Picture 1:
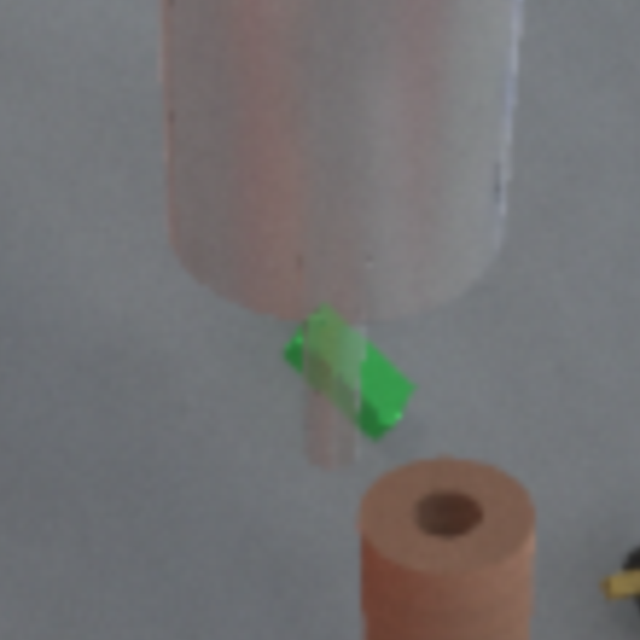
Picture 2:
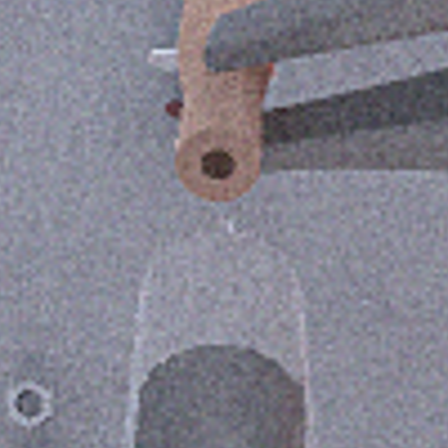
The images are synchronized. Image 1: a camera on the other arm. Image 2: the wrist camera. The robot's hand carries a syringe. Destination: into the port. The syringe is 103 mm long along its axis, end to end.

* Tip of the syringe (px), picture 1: (331, 453)
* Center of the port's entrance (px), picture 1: (447, 513)
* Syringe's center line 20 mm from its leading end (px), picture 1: (335, 201)
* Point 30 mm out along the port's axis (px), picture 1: (450, 114)
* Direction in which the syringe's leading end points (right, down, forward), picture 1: [-0.06, 0.90, 0.43]
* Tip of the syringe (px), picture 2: (221, 227)
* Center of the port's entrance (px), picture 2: (217, 164)
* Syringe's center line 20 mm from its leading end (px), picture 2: (220, 306)
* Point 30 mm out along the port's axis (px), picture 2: (208, 291)
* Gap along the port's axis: 3.7 mm
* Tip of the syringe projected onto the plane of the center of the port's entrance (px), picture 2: (222, 213)
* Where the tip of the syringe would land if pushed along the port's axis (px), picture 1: (333, 495)
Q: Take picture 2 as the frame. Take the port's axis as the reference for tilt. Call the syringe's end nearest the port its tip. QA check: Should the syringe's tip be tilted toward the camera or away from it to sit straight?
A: The tip should be tilted 3° toward the camera.
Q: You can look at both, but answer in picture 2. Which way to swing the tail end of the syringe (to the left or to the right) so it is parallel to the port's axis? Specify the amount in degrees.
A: 1° left
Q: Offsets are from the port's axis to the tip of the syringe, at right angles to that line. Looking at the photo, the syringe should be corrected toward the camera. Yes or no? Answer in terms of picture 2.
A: Yes
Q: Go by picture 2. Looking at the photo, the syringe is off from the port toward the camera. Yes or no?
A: No
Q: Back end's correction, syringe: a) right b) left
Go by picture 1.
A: b
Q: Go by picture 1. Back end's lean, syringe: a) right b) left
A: a
